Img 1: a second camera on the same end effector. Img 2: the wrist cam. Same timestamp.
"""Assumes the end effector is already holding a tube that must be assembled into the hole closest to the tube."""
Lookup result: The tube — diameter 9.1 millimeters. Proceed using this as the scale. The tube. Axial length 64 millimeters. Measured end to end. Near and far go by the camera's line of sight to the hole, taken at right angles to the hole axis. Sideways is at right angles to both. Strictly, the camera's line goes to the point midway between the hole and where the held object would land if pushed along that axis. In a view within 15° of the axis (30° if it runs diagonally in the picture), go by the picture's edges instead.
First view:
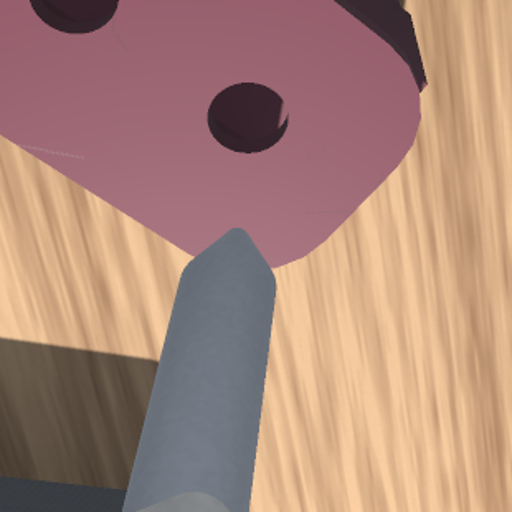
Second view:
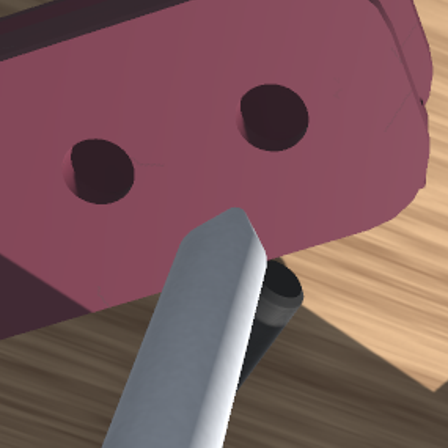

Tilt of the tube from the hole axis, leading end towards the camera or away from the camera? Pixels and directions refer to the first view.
Towards
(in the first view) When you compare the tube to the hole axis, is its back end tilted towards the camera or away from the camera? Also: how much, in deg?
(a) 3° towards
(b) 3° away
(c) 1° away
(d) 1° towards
b
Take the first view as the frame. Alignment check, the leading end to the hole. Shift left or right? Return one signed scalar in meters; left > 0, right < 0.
0.000
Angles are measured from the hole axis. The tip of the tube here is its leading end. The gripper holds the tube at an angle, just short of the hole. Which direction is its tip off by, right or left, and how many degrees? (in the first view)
Right, 3 degrees
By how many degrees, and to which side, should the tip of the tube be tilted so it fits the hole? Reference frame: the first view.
3° to the left
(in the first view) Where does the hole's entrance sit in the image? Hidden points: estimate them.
[248, 118]
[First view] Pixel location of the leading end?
[237, 237]
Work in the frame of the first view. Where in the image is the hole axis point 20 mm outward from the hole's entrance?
[240, 200]
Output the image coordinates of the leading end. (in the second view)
[235, 216]
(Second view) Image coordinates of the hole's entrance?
[272, 118]
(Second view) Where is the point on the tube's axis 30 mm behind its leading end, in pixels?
[174, 413]
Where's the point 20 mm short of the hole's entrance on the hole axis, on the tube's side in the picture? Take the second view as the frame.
[244, 186]
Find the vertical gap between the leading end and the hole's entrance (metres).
0.027 m
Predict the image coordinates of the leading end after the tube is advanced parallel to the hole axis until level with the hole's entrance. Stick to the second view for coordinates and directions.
[273, 118]
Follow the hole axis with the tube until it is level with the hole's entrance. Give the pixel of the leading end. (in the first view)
[248, 120]
